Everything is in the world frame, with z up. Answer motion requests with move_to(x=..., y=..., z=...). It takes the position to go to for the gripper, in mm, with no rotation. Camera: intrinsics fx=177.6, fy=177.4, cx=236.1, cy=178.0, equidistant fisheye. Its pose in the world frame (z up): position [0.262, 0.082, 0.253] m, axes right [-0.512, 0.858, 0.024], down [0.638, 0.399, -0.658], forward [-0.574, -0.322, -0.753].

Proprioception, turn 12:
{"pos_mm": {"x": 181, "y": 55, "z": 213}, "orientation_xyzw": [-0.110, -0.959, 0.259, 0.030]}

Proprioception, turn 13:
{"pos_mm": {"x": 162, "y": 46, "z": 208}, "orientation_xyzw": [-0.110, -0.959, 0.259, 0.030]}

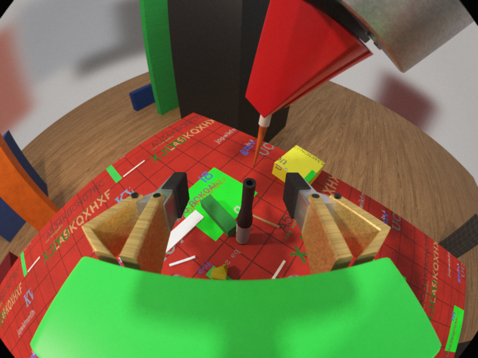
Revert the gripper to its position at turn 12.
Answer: move_to(x=181, y=55, z=213)
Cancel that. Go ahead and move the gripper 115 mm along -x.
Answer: move_to(x=47, y=46, z=208)
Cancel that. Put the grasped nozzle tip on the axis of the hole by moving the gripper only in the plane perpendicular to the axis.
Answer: move_to(x=160, y=43, z=208)
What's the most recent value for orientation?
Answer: [-0.110, -0.959, 0.259, 0.030]
